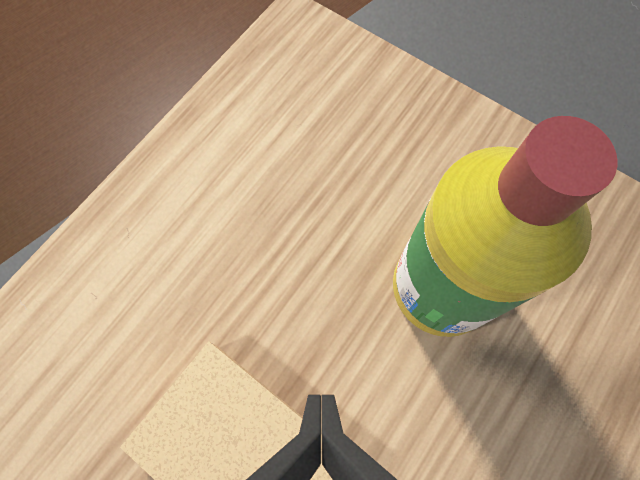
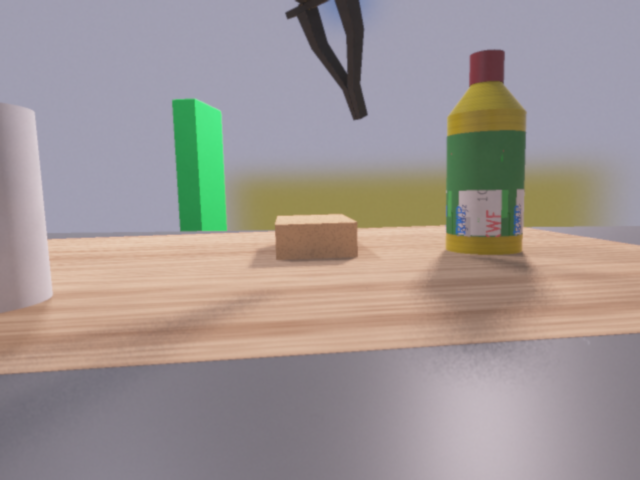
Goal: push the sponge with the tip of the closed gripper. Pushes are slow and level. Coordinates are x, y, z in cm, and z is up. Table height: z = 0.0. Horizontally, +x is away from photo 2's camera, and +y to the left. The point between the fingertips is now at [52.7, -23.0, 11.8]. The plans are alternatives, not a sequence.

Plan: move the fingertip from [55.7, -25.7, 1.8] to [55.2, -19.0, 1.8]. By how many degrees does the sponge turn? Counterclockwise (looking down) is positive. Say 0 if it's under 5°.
15

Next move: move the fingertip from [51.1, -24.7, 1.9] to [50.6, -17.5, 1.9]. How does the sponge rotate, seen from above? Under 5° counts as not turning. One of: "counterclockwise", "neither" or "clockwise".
clockwise

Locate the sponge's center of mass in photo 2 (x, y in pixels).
[313, 234]

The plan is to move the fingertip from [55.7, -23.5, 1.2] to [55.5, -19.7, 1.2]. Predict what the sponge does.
It slides, and turns counterclockwise by about 15° (seen from above).

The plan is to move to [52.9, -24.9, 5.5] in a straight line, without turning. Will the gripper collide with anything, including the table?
No.

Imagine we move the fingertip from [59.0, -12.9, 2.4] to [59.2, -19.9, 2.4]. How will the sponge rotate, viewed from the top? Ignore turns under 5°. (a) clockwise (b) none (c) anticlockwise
a

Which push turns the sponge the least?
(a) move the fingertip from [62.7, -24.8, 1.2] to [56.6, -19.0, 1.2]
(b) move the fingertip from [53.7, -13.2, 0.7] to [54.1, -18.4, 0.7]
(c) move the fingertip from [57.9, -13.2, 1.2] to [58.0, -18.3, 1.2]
(b)

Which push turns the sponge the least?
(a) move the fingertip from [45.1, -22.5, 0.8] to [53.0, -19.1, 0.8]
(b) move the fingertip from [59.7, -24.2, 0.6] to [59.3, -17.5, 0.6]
(a)

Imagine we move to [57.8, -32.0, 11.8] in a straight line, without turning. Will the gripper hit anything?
No

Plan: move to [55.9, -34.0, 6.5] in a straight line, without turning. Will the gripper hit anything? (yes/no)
yes
